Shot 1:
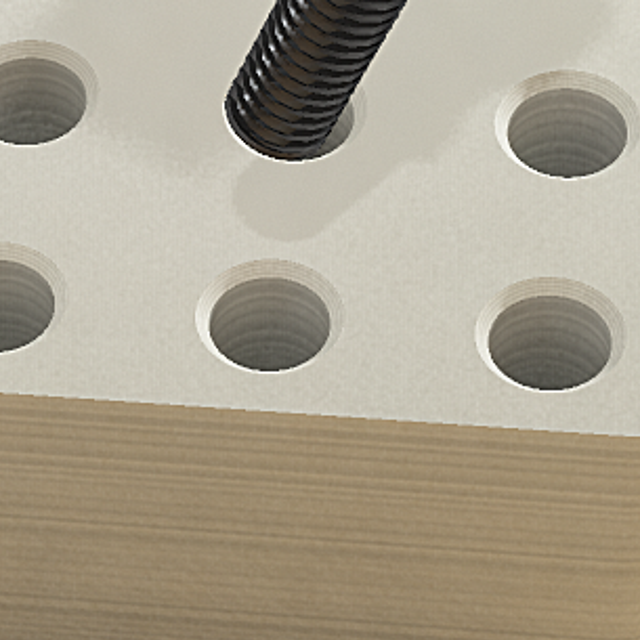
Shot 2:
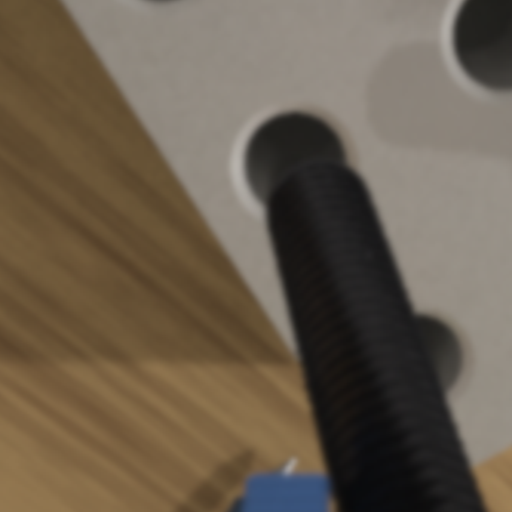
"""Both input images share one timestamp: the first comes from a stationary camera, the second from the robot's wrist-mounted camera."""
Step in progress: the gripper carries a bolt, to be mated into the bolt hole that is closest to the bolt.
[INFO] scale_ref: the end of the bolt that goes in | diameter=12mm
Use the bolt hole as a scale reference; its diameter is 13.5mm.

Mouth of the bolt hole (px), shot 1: [269, 315]
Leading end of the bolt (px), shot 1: [275, 118]
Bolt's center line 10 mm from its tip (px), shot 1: [307, 60]
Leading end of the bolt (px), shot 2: [317, 206]
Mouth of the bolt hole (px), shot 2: [295, 168]
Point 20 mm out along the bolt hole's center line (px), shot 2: [291, 205]
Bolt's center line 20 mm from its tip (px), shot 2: [350, 314]
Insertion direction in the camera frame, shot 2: [-0.02, -0.45, 0.89]
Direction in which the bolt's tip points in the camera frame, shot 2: [-0.18, -0.68, 0.71]
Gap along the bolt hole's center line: 29 mm
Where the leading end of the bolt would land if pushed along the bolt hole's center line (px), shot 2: [318, 153]
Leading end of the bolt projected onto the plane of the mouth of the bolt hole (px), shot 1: [272, 291]
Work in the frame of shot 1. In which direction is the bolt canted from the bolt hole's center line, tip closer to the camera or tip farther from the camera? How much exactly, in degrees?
2.7 degrees farther
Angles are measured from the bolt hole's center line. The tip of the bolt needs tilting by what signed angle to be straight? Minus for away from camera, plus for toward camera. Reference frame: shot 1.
+2.7°
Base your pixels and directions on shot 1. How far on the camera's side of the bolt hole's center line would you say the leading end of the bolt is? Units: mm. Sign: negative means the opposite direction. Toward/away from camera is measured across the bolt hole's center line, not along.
-4
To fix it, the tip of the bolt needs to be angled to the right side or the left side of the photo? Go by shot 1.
It needs to be angled to the right side.
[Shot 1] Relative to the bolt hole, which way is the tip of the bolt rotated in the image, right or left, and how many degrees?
Left, 19.2 degrees
